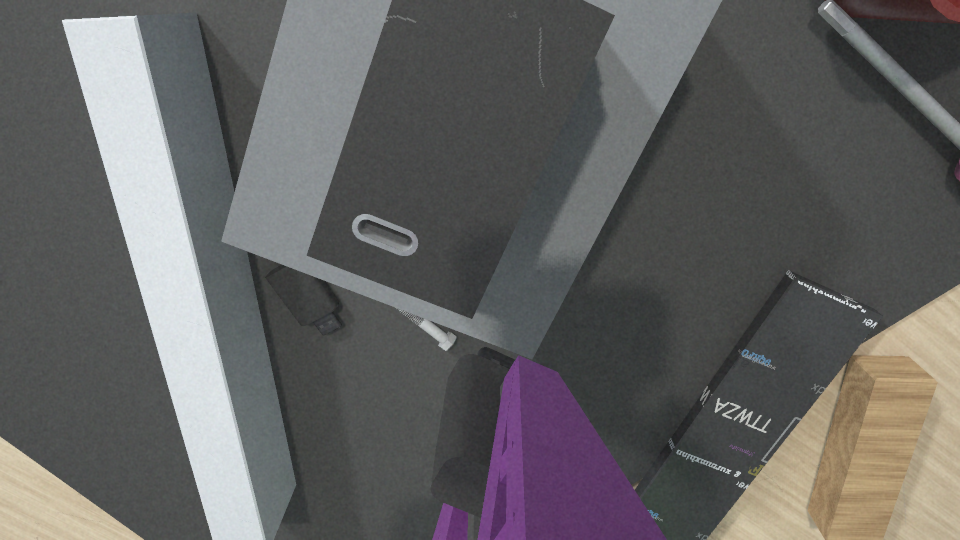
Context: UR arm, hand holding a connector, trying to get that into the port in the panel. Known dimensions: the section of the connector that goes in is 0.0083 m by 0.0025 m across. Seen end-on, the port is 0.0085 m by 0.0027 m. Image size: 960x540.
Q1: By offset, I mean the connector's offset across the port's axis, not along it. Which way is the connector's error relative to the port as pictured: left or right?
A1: Right
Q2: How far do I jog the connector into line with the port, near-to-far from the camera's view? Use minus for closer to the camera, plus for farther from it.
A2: -14.9 mm
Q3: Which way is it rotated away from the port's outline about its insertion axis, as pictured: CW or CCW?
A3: CW
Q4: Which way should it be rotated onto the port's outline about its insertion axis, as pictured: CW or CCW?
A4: CCW
